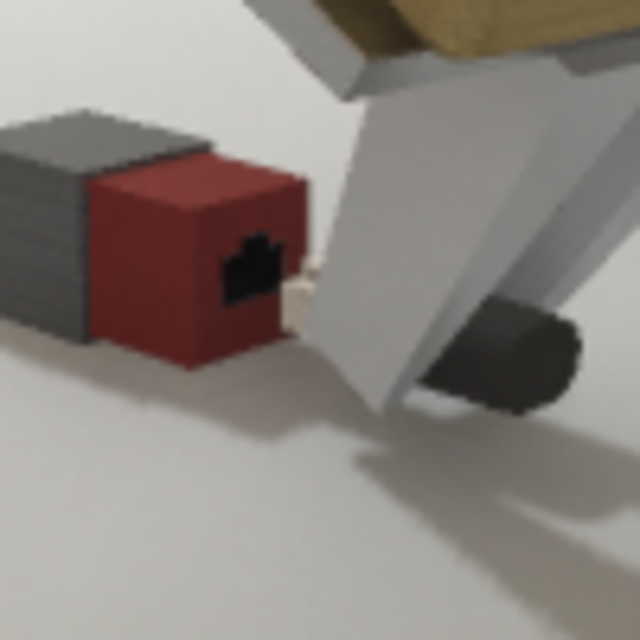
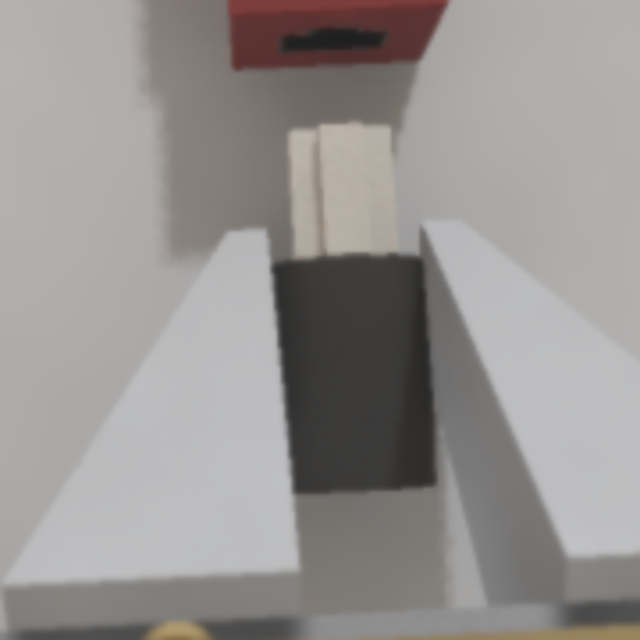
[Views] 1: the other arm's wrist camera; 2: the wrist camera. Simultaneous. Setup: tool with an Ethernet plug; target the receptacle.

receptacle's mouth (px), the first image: (253, 273)
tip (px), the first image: (310, 295)
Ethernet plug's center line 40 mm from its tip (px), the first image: (537, 365)
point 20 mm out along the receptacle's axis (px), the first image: (358, 305)
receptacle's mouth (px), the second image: (332, 41)
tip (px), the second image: (337, 133)
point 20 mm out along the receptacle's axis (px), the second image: (342, 208)
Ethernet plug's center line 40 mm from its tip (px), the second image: (359, 482)
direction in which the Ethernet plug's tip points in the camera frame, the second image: [-0.05, -0.98, 0.17]
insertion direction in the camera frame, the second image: [-0.05, -0.98, 0.17]
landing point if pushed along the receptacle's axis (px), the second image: (332, 43)
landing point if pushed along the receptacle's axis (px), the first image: (253, 278)
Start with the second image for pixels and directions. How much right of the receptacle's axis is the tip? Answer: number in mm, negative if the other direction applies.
0.0
